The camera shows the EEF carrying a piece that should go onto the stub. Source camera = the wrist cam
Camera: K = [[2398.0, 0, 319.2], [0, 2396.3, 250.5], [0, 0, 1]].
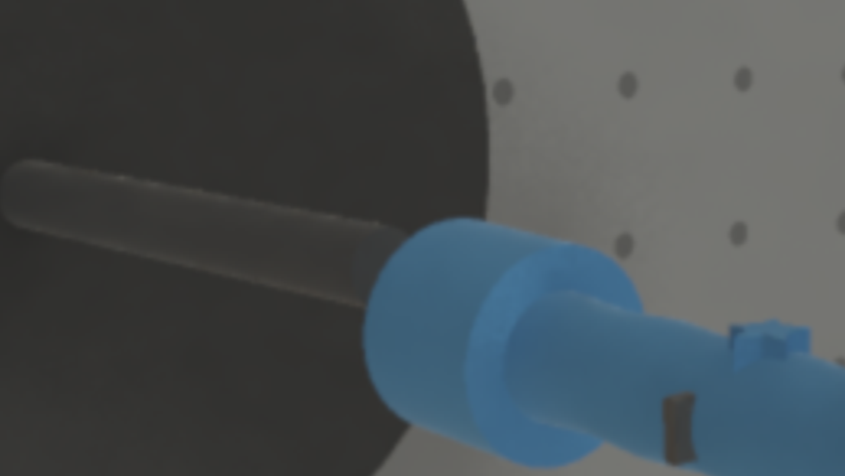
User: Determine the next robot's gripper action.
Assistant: Swing the piece's back end 2° toward the top of the picture and 3° further from the camera, pivoting on its leading end. Move the piece 2.5 mm toward the top of the picture. Then push it straight on.
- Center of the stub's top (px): (385, 268)
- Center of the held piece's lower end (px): (451, 323)
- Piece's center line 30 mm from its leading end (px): (785, 427)
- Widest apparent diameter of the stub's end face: 85 px
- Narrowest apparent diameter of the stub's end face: 67 px
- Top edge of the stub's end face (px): (394, 227)
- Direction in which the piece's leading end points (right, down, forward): [-0.53, -0.15, 0.84]
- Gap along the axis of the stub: 7.1 mm
